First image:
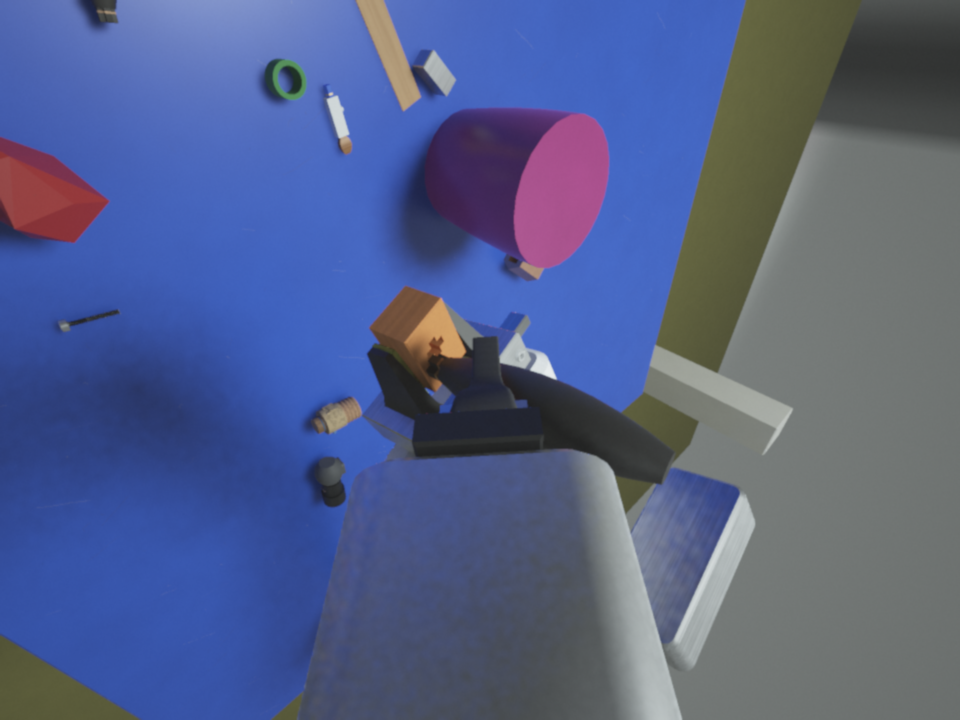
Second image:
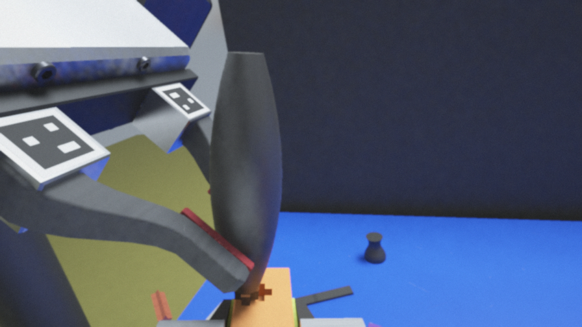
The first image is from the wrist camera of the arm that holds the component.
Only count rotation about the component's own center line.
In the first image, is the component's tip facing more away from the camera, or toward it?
away
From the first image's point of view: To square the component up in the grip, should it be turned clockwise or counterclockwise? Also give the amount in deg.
clockwise, 14.9°
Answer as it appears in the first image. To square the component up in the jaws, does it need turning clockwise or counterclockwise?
clockwise
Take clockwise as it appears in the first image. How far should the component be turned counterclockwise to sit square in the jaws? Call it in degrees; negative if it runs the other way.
-14.9
